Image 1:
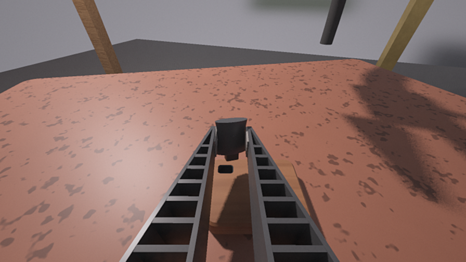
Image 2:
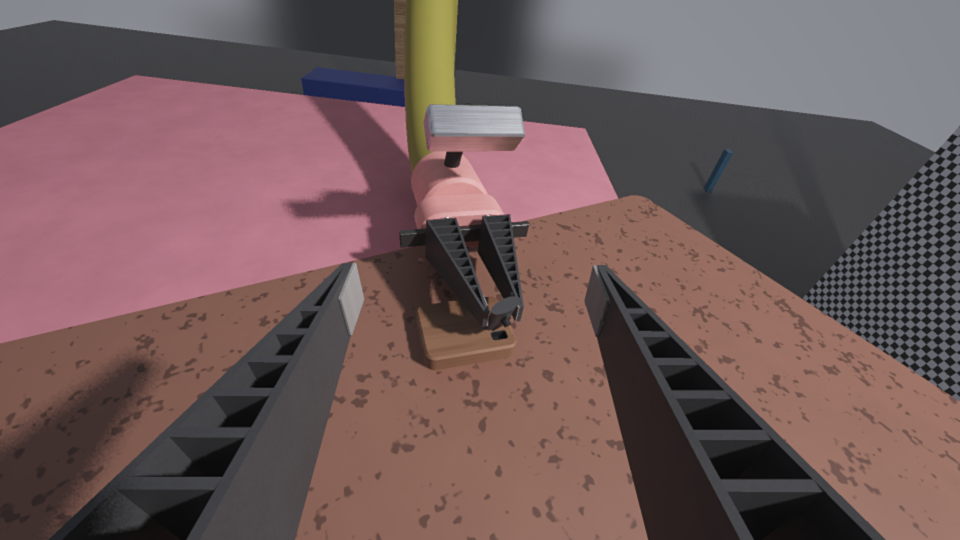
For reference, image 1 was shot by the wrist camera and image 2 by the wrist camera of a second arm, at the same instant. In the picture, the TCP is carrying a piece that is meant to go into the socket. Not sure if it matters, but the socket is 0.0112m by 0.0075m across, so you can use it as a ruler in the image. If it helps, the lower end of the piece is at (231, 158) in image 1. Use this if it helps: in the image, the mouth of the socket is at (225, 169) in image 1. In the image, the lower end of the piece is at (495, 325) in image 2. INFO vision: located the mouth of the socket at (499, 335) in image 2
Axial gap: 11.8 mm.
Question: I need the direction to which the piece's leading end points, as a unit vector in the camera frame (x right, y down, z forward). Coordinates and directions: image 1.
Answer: [0.00, 0.93, 0.38]
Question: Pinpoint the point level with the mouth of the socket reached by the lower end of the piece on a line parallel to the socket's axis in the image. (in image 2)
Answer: (493, 336)
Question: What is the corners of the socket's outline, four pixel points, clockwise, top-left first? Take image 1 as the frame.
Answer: (218, 165), (232, 165), (232, 173), (218, 172)
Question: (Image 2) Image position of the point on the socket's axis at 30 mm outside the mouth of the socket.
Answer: (505, 306)
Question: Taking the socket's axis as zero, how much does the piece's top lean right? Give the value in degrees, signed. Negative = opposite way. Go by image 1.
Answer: 0
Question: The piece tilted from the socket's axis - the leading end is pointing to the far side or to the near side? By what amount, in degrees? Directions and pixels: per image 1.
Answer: Near side, 16°
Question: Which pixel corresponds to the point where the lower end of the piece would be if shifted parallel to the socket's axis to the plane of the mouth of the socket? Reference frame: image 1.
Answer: (231, 168)
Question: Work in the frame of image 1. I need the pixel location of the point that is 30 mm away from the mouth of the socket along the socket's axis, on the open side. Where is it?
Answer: (224, 140)
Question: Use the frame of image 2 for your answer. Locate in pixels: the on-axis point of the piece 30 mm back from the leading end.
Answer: (505, 305)
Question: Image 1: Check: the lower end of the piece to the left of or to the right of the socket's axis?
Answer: Right
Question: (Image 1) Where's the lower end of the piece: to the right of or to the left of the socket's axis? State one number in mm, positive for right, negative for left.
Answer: 5
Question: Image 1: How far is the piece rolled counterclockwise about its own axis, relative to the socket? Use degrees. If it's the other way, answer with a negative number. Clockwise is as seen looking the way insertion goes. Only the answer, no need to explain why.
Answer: 18
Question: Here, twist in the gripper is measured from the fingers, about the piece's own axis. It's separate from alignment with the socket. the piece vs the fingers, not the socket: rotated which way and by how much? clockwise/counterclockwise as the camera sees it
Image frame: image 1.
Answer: counterclockwise, 18°
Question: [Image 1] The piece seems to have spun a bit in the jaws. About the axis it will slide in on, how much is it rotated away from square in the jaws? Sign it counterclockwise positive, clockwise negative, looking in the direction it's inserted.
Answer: 18°
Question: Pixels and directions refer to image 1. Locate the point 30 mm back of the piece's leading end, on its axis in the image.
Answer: (231, 120)
